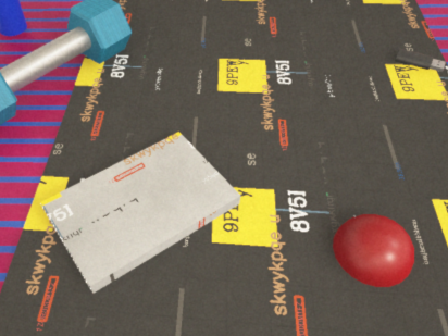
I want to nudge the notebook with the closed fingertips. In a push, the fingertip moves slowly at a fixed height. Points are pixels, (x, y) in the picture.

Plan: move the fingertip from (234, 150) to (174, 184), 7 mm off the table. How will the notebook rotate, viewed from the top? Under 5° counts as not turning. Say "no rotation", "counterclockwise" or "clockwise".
no rotation

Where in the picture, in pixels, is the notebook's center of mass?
(141, 203)

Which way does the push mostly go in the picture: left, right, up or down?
left
